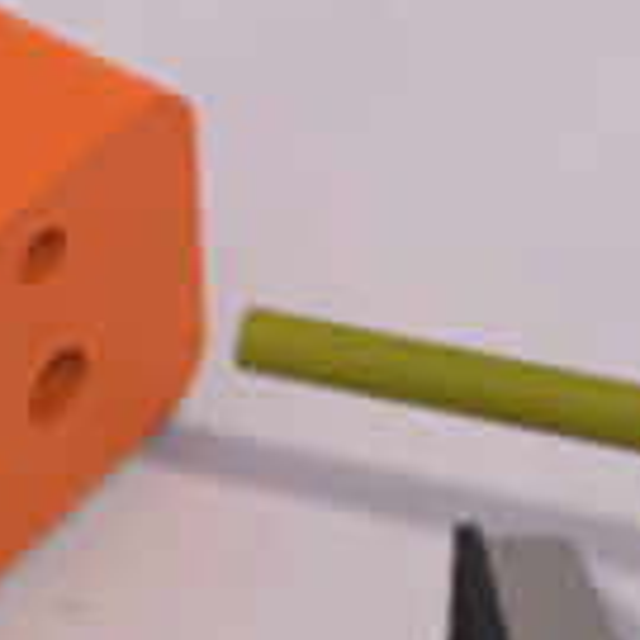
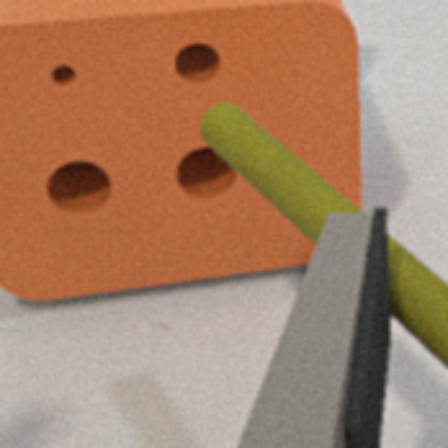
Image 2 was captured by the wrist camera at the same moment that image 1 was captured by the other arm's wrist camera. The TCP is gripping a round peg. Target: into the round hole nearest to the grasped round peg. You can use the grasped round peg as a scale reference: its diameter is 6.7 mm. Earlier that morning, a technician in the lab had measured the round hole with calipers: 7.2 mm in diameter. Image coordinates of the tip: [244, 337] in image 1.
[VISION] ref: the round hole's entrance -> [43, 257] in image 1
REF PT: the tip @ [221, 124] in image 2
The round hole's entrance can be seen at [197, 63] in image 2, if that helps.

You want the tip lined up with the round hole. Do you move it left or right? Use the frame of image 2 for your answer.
Left
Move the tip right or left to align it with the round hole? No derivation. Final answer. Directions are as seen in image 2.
Left
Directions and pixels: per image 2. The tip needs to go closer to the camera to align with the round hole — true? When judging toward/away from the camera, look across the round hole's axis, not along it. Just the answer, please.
No
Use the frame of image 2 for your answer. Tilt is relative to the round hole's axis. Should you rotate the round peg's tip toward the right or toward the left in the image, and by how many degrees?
Toward the right, 20°
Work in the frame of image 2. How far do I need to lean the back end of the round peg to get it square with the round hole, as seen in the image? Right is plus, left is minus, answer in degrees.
-20°
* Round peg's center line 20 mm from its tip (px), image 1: [434, 376]
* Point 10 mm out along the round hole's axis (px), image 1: [114, 296]
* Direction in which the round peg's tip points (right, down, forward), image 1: [-0.94, -0.18, 0.27]
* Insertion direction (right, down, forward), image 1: [-0.78, -0.41, 0.48]
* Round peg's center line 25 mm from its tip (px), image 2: [306, 200]
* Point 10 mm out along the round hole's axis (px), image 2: [201, 90]
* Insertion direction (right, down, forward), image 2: [-0.27, -0.42, 0.87]
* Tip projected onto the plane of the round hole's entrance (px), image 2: [208, 50]
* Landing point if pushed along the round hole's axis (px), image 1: [53, 233]
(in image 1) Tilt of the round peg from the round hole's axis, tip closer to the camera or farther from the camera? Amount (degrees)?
12° closer
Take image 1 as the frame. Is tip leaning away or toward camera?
toward
